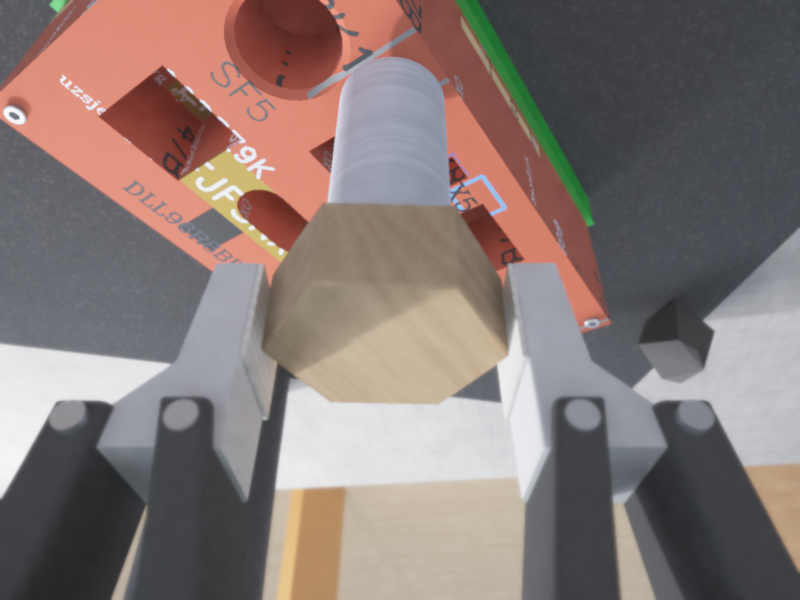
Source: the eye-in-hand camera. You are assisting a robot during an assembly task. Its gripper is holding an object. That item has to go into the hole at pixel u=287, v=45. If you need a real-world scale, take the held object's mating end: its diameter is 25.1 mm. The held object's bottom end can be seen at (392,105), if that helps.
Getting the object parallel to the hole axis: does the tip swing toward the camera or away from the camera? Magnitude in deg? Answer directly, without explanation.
Away, 1 degree

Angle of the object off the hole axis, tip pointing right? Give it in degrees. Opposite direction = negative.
-1

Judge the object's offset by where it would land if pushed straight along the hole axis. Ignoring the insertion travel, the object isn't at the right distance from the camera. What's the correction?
Bring it closer to the camera.

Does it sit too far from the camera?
Yes.
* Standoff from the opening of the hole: 6.9 mm
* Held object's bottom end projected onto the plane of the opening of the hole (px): (393,89)
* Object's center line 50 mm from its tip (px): (387,263)
